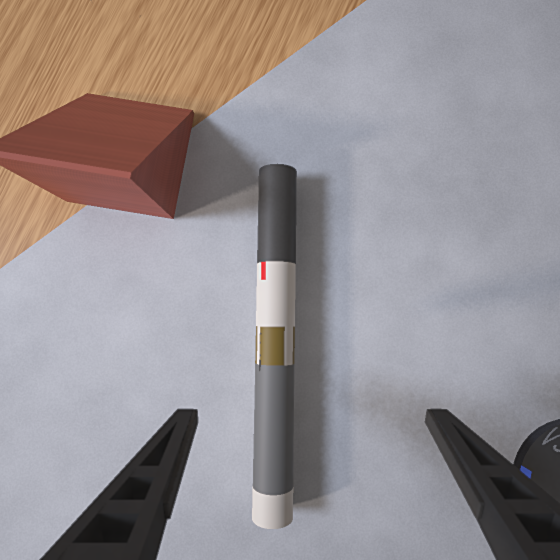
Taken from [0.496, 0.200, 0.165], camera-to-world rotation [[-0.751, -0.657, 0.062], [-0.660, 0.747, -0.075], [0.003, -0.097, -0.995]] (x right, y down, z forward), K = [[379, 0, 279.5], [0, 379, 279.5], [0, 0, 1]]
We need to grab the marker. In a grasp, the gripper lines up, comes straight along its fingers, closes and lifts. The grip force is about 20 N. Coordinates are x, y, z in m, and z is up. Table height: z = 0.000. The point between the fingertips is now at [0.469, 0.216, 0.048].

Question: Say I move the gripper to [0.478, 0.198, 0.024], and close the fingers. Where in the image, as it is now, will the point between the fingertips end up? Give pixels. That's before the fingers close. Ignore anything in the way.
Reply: [318, 344]

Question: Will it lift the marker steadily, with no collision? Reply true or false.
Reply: false

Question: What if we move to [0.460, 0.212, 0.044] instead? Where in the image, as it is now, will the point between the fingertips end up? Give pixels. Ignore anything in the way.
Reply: [341, 423]

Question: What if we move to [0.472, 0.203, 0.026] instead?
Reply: [325, 366]
